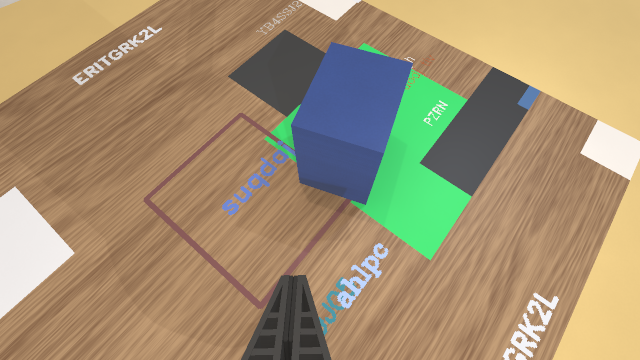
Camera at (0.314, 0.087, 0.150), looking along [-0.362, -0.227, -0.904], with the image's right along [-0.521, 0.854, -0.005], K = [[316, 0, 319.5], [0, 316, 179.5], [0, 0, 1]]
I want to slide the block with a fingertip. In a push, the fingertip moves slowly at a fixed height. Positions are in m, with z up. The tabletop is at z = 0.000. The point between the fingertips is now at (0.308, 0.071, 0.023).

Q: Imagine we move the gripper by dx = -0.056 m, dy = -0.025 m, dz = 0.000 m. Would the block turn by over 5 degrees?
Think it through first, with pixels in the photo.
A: The push goes from (294, 289) to (317, 150).
In the photo, it goes mostly up.
The center of mass is at (349, 129).
The push's line passes left of the center of mass.
Pushing up, left of the center of mass, turns it clockwise.
Answer: Yes
